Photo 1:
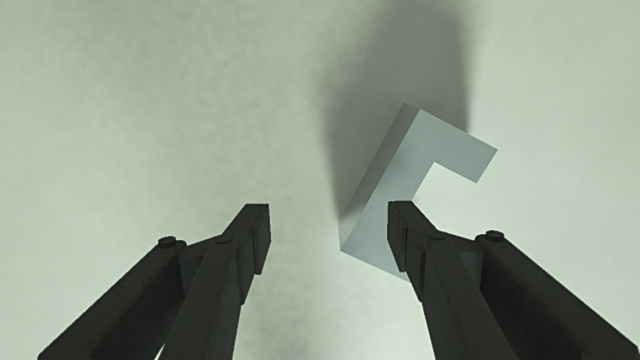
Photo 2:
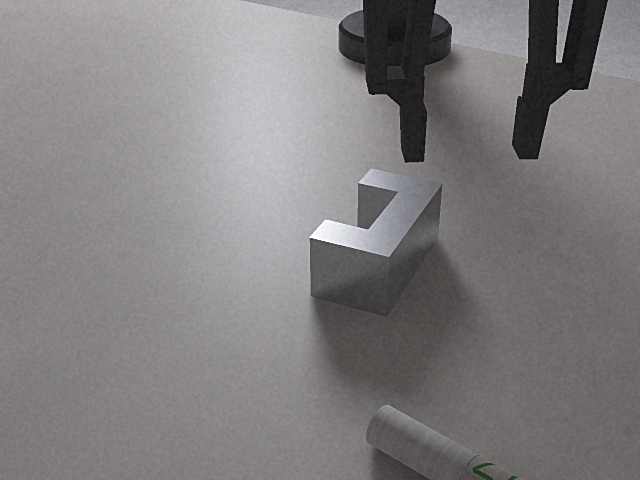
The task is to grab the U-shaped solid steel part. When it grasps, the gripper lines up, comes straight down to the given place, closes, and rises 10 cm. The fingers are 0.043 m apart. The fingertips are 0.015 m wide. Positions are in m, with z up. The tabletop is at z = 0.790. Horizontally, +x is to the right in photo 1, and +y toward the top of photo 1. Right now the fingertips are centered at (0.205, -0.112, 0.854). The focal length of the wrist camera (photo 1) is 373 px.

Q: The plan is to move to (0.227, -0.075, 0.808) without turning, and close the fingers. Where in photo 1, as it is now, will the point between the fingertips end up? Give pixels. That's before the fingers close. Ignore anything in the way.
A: (375, 107)

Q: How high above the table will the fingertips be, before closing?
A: 0.018 m

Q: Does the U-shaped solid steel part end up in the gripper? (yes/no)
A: no
